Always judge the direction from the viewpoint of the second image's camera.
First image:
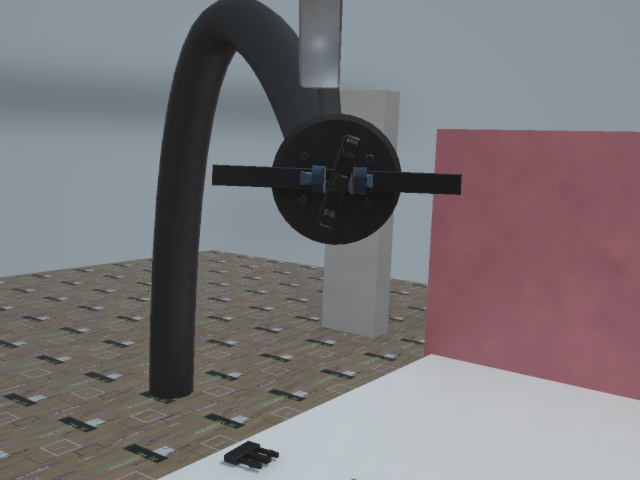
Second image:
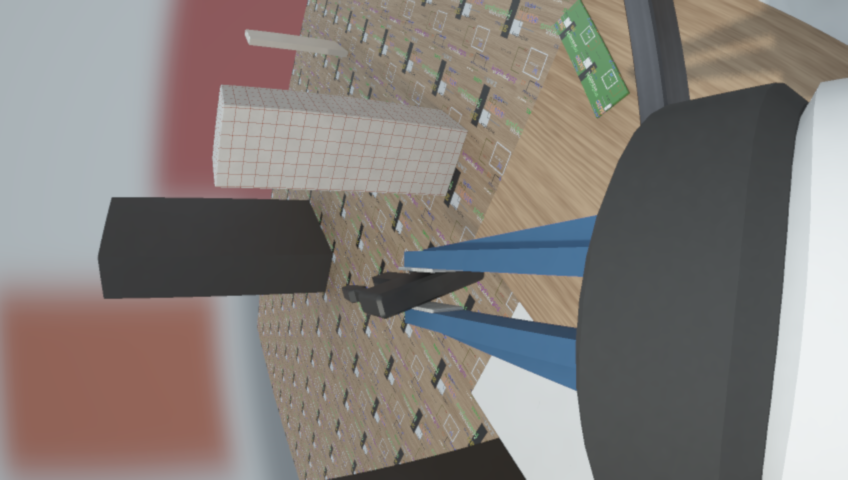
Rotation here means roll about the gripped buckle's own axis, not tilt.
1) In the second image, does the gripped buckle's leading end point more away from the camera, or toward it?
Away
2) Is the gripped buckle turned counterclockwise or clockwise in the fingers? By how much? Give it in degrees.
15° counterclockwise
